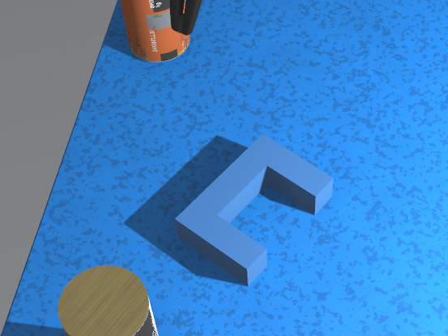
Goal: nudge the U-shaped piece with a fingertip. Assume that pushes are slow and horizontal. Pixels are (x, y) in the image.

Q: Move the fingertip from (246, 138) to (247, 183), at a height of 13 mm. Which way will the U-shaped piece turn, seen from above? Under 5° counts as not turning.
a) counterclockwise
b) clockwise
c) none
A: b
